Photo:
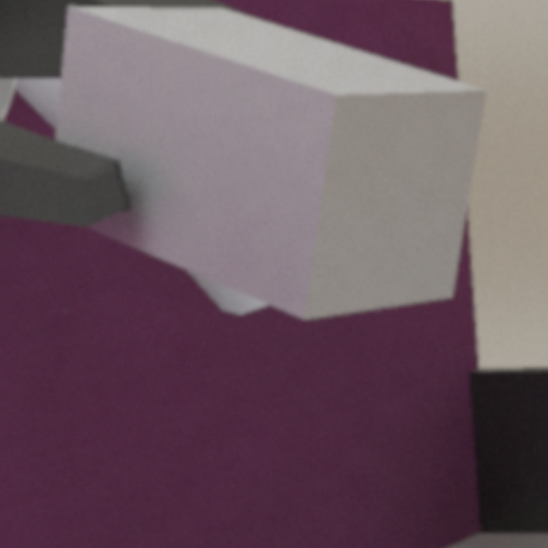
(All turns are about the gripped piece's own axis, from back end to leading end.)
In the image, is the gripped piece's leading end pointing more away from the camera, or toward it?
Toward
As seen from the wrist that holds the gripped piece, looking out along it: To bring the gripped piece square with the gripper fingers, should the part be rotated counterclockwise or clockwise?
Clockwise
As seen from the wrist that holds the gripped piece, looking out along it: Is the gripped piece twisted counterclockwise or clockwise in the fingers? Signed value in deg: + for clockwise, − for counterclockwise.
-21
